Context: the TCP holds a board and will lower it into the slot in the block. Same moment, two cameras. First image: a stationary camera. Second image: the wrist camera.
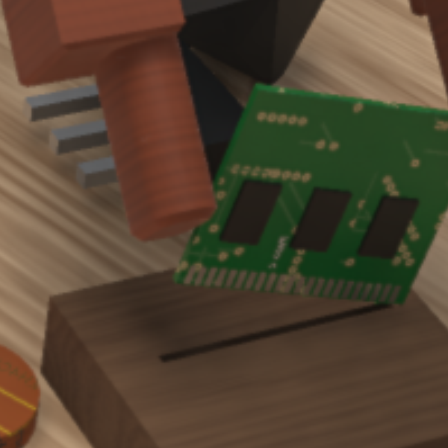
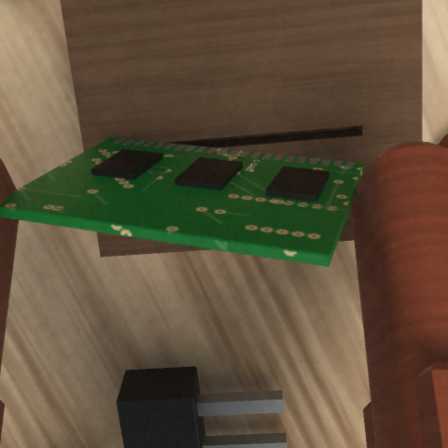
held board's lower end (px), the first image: (290, 292)
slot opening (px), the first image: (278, 330)
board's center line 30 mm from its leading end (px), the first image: (354, 149)
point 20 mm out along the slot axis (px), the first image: (294, 239)
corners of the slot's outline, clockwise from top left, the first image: (158, 355), (388, 300), (393, 307), (163, 362)
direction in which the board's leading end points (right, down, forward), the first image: [-0.34, 0.86, 0.38]
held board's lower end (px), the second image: (229, 153)
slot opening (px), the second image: (235, 141)
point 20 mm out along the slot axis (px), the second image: (234, 171)
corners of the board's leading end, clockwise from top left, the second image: (112, 137), (361, 162), (360, 171), (112, 145)
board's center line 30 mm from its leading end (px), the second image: (170, 209)
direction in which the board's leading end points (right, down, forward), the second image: [0.35, -0.31, 0.88]
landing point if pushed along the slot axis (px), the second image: (230, 141)
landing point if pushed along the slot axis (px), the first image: (283, 329)

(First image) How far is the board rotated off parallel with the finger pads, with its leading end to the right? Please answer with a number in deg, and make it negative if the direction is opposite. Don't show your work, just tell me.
-19

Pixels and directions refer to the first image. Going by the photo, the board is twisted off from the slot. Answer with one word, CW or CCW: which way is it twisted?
CW

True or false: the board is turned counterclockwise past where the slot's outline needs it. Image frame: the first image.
False

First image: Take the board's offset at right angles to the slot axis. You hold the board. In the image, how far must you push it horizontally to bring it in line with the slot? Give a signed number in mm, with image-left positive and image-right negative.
+1 mm

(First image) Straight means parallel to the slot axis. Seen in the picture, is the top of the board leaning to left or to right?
right

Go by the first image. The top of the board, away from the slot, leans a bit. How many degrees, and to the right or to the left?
12° to the right

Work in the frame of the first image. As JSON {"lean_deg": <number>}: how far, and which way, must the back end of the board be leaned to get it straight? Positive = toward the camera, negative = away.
{"lean_deg": 8}

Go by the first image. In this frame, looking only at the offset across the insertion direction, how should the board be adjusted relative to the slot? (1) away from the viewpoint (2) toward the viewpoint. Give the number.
2
